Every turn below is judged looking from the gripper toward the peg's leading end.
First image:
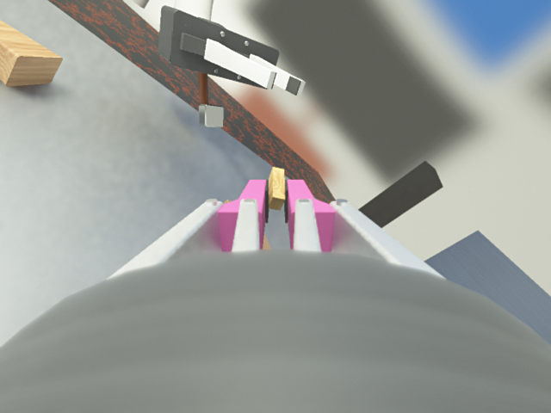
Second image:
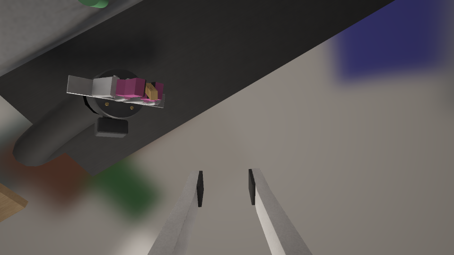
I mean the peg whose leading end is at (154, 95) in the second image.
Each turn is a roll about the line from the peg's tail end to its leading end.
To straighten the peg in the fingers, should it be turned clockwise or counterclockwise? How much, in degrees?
counterclockwise, 16°
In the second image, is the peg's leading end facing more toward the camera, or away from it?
toward
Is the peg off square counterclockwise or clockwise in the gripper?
clockwise
